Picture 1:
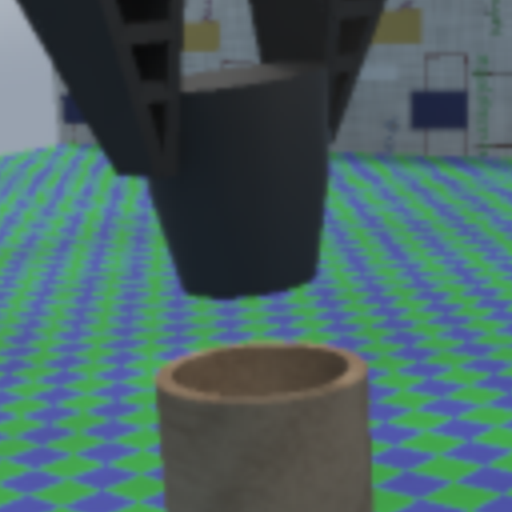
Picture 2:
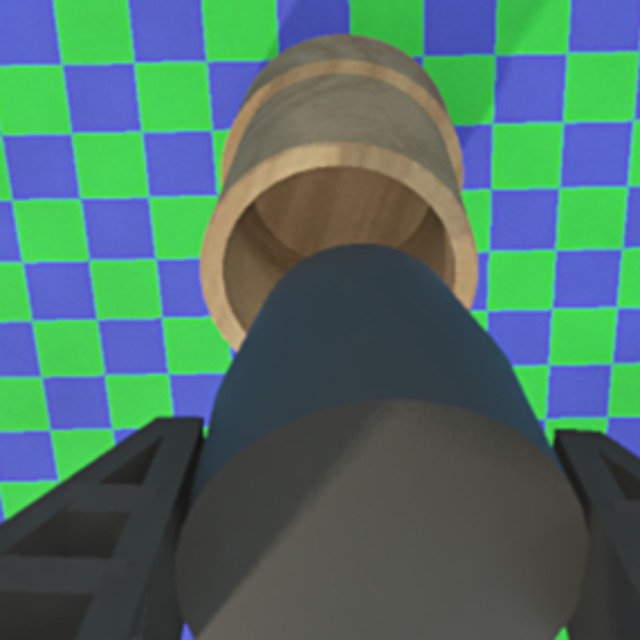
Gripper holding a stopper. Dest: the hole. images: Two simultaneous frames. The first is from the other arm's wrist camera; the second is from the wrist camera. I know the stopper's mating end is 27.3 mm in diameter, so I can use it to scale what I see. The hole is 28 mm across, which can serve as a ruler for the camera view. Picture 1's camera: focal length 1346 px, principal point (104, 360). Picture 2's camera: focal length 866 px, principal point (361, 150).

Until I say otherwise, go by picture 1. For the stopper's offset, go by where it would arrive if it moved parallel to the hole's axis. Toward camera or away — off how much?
2.3 mm toward the camera.
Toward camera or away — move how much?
2.3 mm away from the camera.
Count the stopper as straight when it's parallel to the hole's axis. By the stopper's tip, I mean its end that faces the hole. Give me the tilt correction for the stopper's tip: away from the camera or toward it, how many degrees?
Toward the camera, 1.6°
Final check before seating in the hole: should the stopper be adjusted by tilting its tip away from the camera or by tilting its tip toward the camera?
It should be adjusted by tilting its tip 1.6° toward the camera.
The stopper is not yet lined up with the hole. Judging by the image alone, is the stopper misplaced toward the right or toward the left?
Toward the left
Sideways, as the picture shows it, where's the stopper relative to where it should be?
Too far left
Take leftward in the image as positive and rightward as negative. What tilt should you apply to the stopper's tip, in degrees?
2.5°
